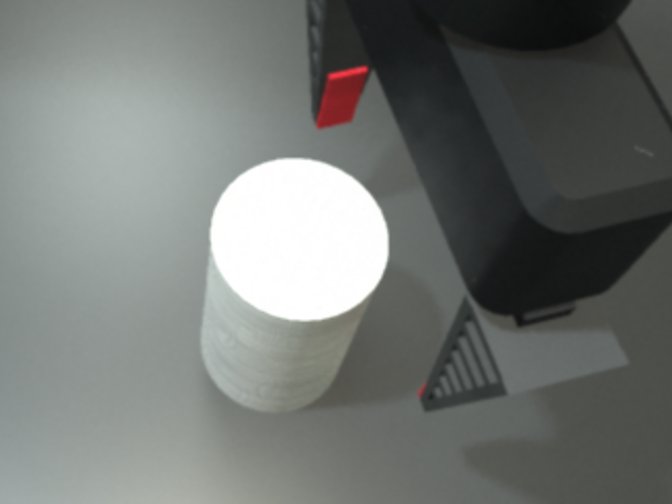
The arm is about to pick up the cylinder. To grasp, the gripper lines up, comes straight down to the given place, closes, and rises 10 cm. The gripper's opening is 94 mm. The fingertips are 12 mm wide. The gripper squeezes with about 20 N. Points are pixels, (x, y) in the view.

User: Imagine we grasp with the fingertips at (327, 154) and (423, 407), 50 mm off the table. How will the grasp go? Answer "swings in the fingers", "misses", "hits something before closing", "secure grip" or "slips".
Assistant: slips
